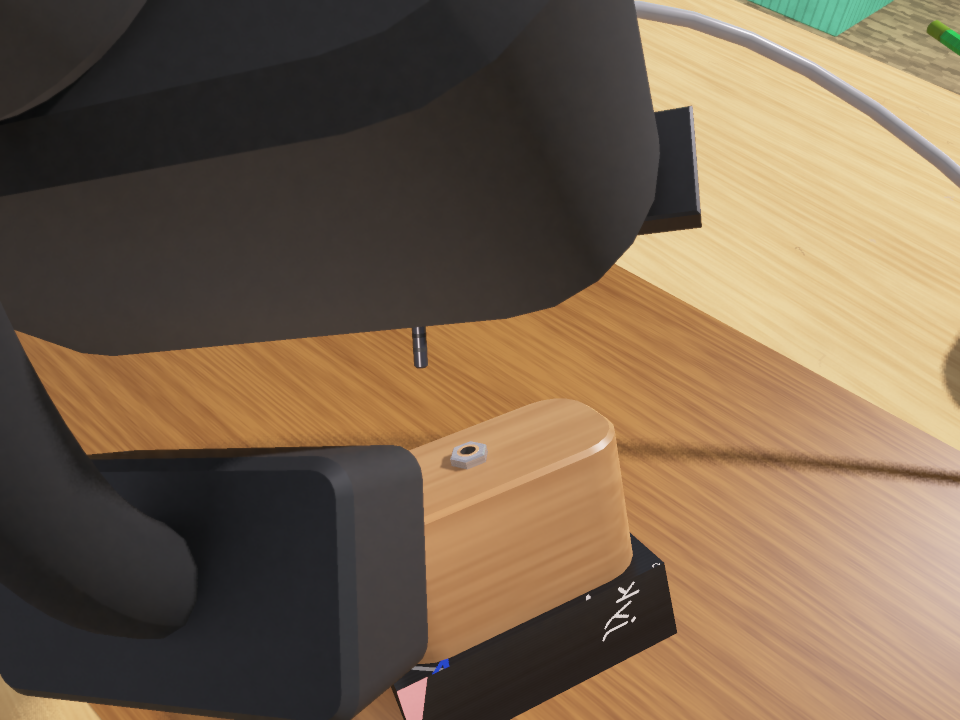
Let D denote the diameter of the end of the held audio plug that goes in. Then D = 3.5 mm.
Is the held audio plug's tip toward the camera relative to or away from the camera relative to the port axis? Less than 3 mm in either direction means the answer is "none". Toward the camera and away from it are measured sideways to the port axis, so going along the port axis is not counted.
Away

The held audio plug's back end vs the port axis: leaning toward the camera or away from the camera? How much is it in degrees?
10.3° away

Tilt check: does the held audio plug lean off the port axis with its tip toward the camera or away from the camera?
Toward

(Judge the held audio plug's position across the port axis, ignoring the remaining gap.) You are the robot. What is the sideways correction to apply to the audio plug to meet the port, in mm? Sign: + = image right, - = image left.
+6 mm

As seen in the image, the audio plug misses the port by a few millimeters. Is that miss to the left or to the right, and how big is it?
To the left, 6 mm

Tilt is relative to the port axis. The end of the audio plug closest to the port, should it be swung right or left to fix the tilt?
It should be swung right.

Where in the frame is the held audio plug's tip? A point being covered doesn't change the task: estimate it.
[421, 367]

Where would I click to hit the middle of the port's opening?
[468, 450]

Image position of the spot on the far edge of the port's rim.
[466, 446]

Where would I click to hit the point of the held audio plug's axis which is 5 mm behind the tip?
[419, 347]

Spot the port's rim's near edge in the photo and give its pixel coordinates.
[469, 454]

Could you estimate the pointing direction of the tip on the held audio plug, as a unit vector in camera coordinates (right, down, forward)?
[0.04, 0.98, 0.21]

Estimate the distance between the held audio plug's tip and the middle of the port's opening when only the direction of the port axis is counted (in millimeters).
21

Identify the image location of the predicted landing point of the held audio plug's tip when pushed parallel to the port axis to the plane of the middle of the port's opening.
[439, 441]
